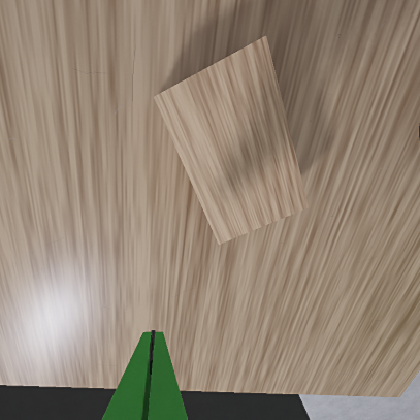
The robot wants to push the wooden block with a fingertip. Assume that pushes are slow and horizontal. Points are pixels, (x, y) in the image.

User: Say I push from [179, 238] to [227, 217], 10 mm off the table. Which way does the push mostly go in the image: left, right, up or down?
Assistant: right

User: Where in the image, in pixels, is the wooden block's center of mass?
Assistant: [232, 153]

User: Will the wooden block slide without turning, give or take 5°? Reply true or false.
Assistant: false
